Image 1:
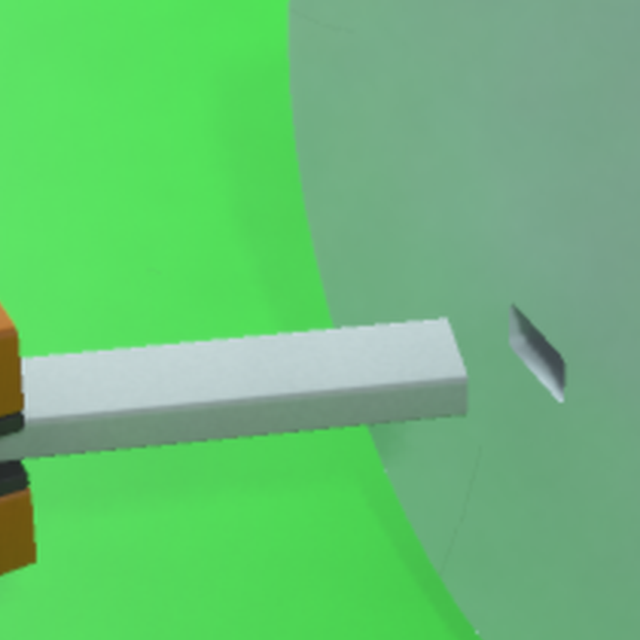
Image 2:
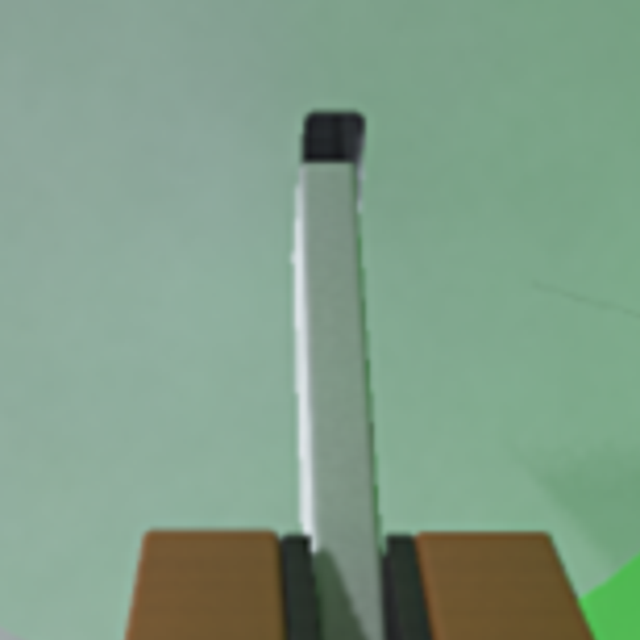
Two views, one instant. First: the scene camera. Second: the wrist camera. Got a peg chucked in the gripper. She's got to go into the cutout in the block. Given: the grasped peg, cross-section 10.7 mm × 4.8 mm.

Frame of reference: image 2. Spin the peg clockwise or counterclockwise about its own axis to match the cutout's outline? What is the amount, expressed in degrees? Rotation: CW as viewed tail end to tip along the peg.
Counterclockwise, 0.1°
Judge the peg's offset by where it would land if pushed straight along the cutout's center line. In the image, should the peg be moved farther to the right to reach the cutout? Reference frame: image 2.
Yes
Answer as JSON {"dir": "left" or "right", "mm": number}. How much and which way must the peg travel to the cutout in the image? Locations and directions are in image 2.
{"dir": "right", "mm": 1.2}
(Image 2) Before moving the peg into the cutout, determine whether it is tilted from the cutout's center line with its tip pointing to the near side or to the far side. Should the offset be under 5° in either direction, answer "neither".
Near side
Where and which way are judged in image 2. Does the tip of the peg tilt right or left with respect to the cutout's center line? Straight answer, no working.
Right
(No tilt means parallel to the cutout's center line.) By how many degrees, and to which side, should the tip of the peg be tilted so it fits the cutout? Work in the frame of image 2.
3.7° to the left
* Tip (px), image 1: (456, 366)
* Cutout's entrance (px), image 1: (536, 352)
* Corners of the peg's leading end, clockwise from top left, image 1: (446, 315), (468, 379), (466, 418), (444, 354)
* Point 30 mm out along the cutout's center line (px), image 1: (261, 433)
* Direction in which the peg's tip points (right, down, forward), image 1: [0.98, -0.10, 0.18]
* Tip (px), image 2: (324, 214)
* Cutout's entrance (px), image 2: (331, 174)
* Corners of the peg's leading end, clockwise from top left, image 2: (299, 162), (356, 162), (347, 264), (293, 263)
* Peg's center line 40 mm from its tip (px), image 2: (341, 570)
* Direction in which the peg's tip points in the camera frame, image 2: [0.02, -0.80, 0.60]
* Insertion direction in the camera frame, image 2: [0.01, -0.61, 0.79]
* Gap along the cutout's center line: 9.0 mm
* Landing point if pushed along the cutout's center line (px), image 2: (318, 174)
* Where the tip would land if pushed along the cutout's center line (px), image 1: (537, 342)
